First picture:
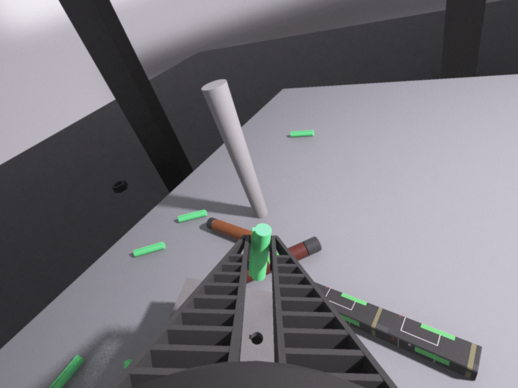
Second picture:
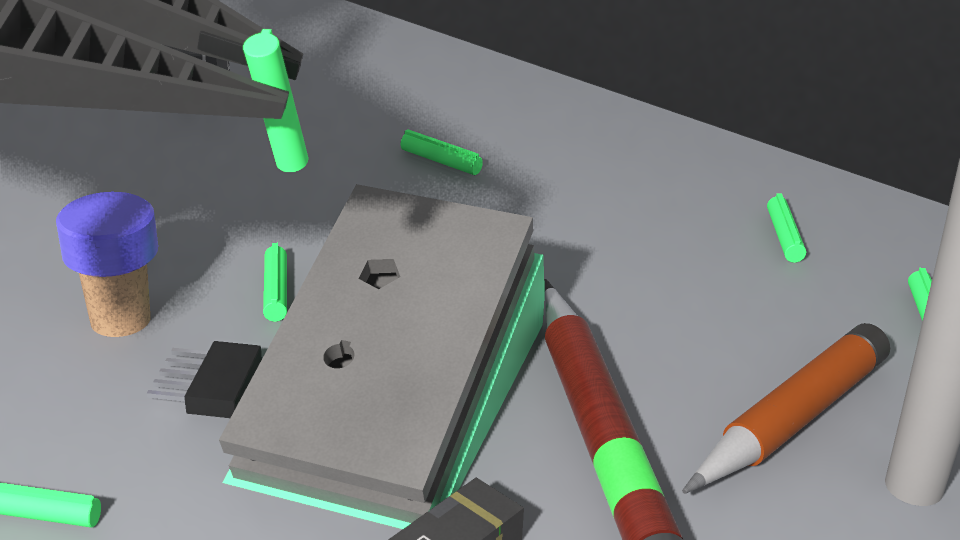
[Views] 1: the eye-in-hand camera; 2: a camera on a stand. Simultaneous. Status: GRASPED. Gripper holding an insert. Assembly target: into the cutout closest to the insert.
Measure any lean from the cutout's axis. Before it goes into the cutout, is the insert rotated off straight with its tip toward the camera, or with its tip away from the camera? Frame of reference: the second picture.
It's rotated with its tip away from the camera.
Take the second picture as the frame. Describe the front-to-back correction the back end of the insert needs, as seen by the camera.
Leaning away from the camera
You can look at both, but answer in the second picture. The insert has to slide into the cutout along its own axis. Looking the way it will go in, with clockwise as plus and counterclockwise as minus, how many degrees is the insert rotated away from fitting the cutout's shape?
-9°
